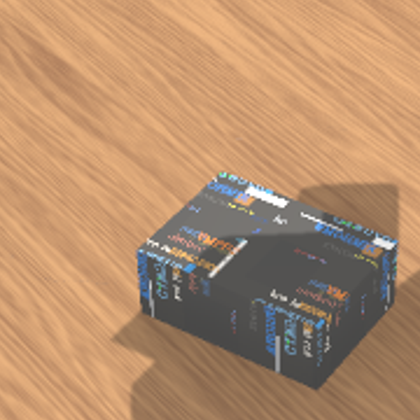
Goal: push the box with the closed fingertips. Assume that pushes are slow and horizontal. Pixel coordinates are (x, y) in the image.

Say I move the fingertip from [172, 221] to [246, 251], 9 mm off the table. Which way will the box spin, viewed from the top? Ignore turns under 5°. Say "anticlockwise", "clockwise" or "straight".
clockwise
